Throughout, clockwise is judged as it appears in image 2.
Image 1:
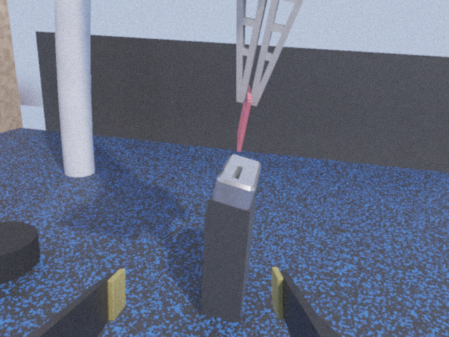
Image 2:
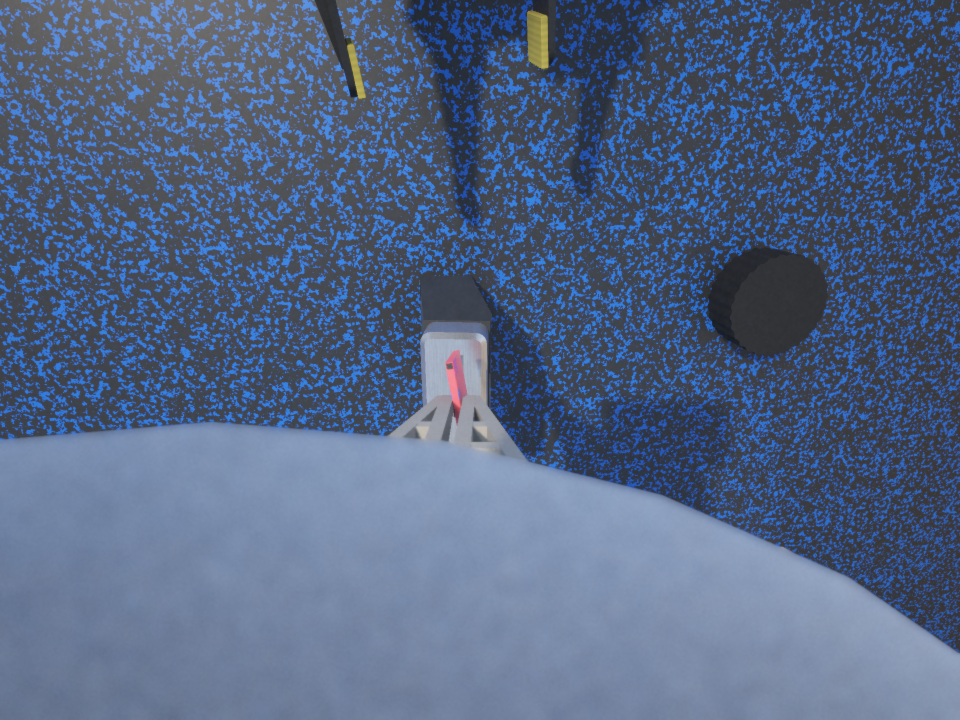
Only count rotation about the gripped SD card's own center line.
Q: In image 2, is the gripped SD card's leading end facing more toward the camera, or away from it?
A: Away

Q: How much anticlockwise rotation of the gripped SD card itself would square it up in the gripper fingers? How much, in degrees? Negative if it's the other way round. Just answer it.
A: -9.8

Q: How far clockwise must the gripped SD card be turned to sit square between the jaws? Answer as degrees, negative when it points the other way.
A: 9.8
